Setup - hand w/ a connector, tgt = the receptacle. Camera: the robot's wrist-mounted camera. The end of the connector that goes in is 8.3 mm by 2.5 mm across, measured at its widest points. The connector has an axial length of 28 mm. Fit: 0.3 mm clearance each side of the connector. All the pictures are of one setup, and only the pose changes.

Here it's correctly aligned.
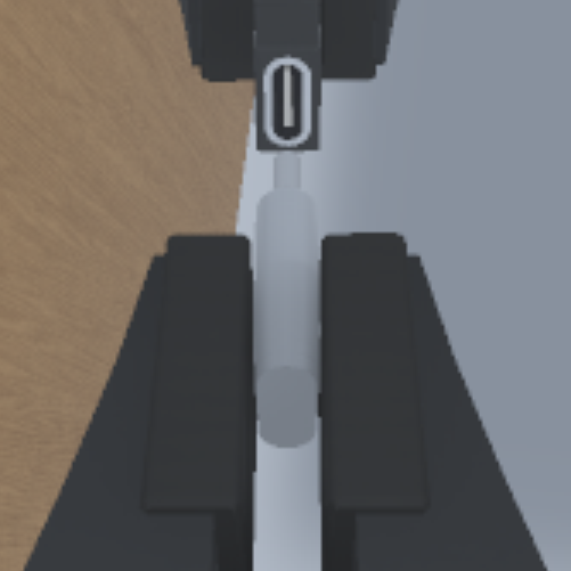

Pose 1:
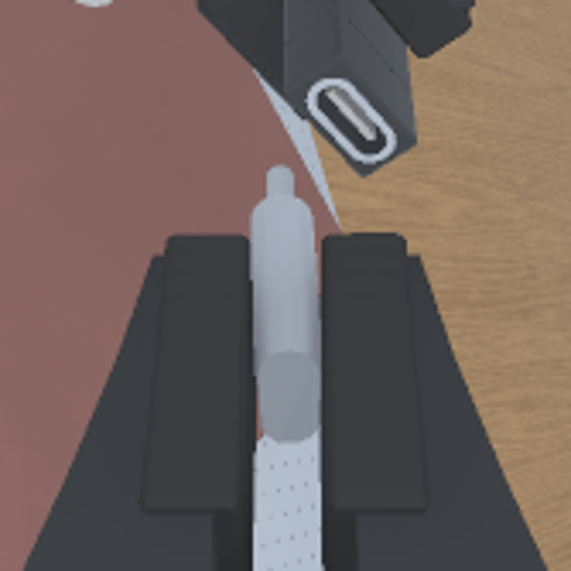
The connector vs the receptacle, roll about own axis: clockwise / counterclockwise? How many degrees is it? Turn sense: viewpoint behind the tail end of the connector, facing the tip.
clockwise, 38°
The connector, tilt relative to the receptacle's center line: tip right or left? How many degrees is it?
left, 2°
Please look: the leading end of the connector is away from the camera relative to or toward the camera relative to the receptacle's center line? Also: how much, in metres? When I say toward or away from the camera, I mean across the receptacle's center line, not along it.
away, 0.0068 m

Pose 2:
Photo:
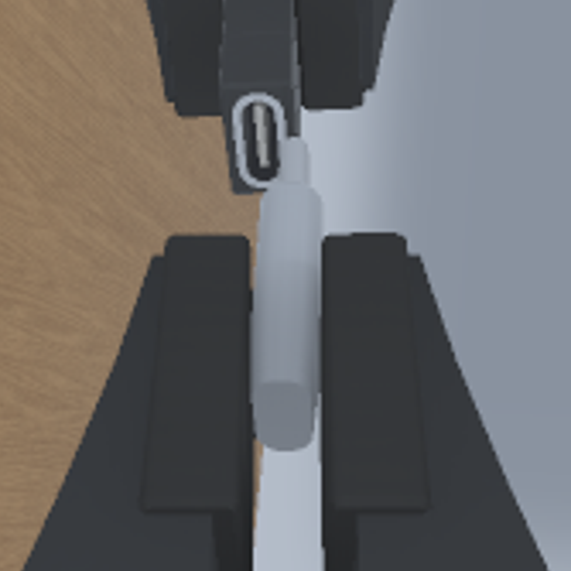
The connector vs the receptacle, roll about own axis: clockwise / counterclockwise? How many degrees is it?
clockwise, 1°
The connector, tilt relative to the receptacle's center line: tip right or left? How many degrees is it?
right, 2°
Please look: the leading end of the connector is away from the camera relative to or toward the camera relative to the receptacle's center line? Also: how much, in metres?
away, 0.0018 m
